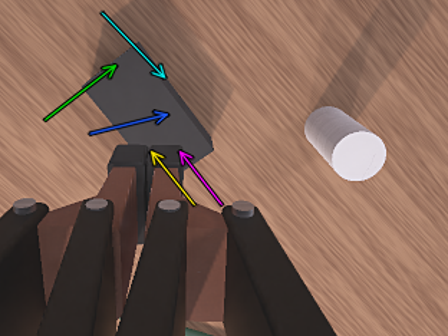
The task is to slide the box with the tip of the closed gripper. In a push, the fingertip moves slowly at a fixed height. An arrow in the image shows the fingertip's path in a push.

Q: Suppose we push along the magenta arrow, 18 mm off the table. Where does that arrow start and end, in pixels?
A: From [221, 204] to [180, 152]

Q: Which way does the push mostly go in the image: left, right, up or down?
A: up

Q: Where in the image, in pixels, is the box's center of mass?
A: [150, 113]

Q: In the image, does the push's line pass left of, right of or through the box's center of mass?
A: Through it

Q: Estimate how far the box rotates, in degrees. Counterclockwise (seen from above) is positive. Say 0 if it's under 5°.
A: 0
